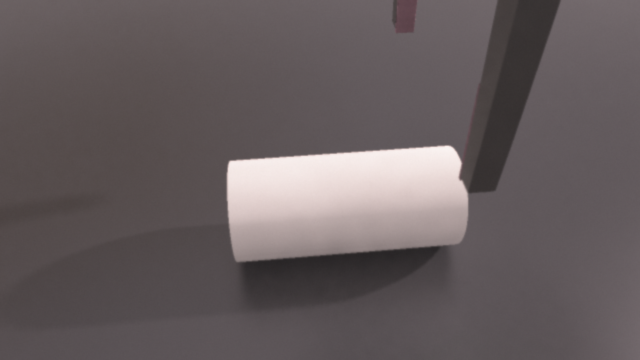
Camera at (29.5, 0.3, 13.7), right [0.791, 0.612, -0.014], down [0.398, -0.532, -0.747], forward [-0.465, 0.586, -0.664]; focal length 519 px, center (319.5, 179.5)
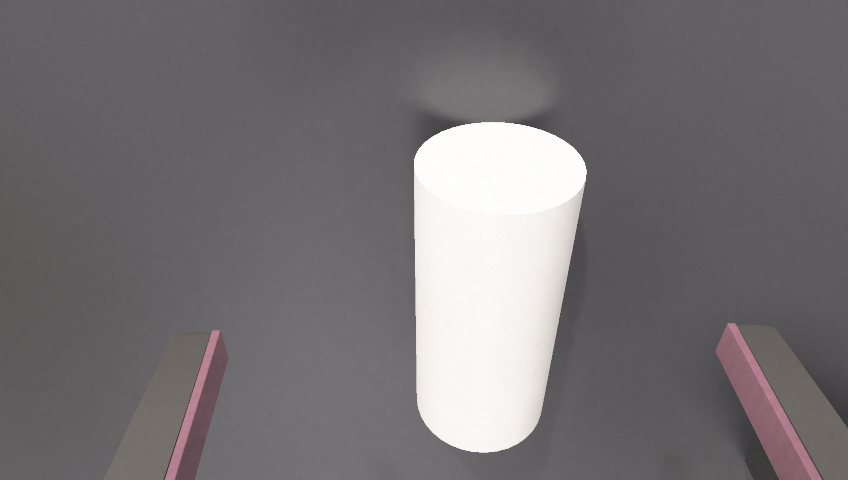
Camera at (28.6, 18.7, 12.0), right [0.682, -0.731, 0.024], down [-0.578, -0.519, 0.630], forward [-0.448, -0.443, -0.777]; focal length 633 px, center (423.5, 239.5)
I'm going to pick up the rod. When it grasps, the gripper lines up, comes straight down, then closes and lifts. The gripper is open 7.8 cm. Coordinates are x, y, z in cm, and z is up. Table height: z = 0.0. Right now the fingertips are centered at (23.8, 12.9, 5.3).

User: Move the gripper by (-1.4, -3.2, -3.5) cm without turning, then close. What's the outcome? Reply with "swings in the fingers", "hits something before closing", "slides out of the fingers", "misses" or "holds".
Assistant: holds
